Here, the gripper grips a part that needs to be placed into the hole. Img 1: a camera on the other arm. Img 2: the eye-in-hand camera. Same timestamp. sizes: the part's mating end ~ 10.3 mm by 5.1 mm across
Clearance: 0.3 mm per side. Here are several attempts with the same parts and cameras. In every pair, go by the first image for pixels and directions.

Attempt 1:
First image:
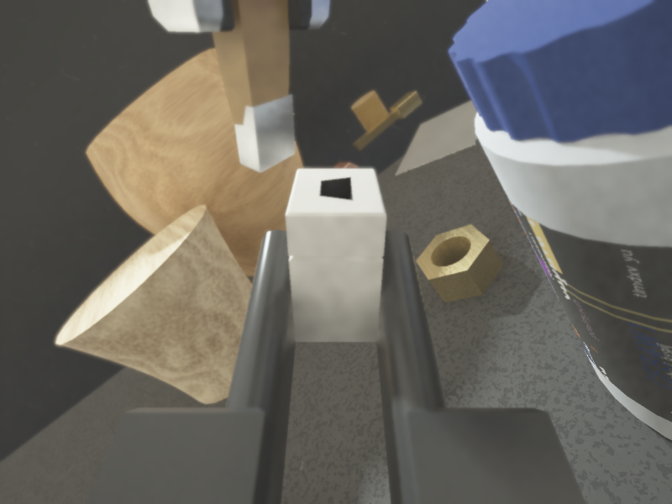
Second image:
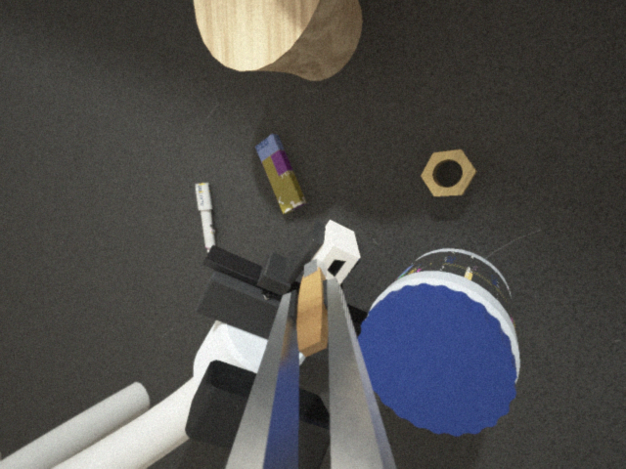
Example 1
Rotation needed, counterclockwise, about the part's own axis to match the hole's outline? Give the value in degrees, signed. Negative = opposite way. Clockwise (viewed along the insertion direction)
27

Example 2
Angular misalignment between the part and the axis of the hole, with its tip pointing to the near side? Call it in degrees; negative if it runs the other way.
-2

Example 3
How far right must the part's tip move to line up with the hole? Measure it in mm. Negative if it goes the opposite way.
11.7
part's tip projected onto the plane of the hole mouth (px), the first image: (268, 190)
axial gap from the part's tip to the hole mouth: 5.2 mm

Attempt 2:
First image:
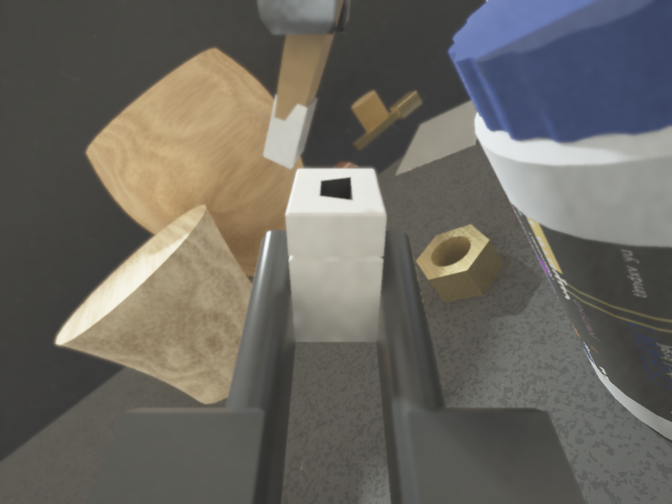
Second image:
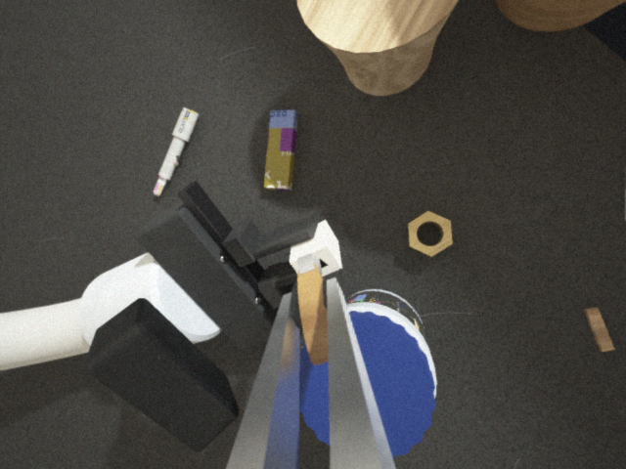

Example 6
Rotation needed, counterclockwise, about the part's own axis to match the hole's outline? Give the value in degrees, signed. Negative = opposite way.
6

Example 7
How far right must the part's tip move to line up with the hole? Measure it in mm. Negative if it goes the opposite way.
8.9
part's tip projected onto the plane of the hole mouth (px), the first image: (285, 188)
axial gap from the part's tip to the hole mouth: 5.7 mm
